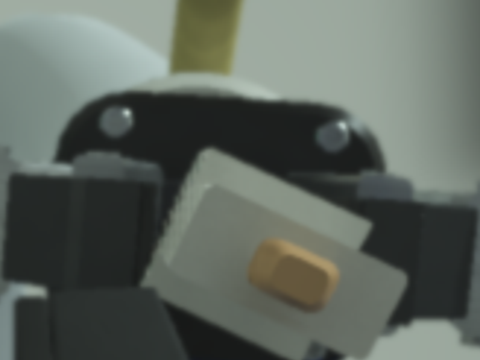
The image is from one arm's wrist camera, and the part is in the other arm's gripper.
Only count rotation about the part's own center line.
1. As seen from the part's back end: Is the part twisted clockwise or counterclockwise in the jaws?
counterclockwise
